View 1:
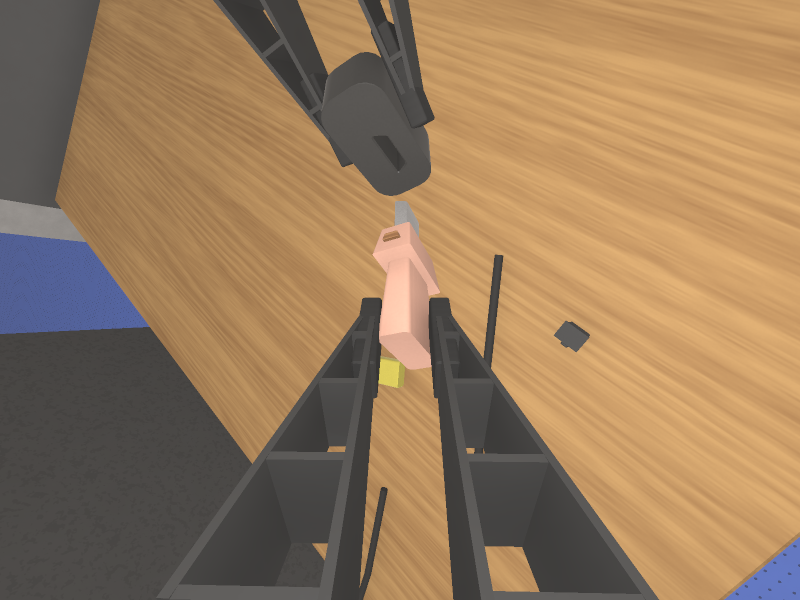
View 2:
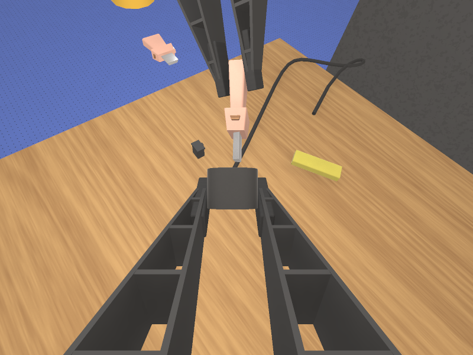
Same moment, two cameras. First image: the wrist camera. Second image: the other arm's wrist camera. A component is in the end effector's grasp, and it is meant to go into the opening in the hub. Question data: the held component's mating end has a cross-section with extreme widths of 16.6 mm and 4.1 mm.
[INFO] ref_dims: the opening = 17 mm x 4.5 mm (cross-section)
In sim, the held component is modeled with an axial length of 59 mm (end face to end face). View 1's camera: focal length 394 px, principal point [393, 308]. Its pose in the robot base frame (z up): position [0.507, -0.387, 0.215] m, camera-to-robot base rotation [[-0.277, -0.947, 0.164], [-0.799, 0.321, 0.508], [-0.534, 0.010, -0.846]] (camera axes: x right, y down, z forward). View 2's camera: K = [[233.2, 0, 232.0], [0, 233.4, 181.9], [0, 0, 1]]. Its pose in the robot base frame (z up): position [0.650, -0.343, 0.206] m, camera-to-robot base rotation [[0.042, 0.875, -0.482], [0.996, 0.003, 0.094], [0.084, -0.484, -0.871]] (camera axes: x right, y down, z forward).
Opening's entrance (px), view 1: [391, 153]
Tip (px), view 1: [408, 213]
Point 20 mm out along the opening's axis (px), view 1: [391, 191]
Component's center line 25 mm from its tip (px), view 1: [408, 264]
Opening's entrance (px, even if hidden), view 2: [228, 172]
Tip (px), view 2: [237, 160]
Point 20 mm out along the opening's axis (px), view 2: [228, 136]
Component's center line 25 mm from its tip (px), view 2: [237, 122]
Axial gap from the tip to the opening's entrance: 9.2 mm
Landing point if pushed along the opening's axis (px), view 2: [237, 174]
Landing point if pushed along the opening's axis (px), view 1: [407, 197]

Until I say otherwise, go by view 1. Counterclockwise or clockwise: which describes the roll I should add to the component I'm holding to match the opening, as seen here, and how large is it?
Counterclockwise, 8°.

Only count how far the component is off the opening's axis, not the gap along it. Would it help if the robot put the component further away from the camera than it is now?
No

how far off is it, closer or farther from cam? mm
farther, 20.7 mm

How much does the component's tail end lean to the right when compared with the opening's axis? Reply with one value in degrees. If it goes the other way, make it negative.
-1

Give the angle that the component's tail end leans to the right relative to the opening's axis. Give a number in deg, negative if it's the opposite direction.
-1

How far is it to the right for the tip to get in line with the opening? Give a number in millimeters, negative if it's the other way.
-5.8

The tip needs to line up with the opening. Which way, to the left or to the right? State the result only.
Left

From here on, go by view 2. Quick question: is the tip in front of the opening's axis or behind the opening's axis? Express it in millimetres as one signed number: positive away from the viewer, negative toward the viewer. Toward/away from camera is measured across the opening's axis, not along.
20.9
